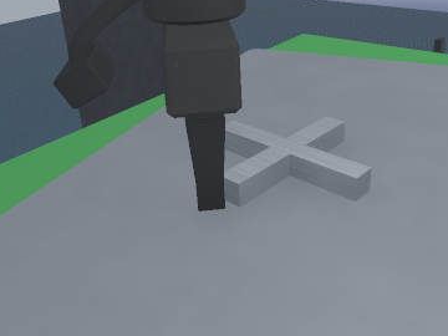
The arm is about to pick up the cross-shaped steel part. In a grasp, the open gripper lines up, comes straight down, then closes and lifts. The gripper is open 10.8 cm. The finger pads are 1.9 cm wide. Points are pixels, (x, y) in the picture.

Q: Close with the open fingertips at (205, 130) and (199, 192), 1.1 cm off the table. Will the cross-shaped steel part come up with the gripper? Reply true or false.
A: false
